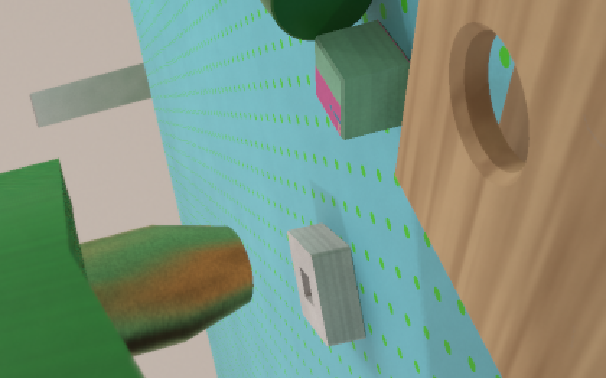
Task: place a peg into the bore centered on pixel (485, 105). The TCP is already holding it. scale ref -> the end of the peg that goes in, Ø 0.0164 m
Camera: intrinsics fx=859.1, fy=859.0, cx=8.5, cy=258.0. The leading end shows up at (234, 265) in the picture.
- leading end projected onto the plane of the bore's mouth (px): (463, 211)
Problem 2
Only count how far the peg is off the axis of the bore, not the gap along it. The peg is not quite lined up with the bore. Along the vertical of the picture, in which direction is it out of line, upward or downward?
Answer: Downward
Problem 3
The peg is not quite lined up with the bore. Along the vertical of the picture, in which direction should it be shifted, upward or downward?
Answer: Upward
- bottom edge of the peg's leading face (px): (244, 304)
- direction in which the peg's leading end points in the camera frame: [0.96, -0.25, 0.12]
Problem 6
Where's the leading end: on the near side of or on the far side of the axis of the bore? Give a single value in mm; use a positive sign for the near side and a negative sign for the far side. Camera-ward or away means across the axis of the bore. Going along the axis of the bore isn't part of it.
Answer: -14
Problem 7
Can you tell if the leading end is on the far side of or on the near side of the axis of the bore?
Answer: far side
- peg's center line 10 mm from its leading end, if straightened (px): (161, 282)
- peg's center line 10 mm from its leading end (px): (165, 283)
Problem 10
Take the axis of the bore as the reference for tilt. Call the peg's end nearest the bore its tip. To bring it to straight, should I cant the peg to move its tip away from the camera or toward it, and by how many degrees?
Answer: Tip toward the camera, 15°
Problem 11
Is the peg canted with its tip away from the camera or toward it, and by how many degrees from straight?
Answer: Tip away from the camera, 15°
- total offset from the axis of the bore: 19 mm
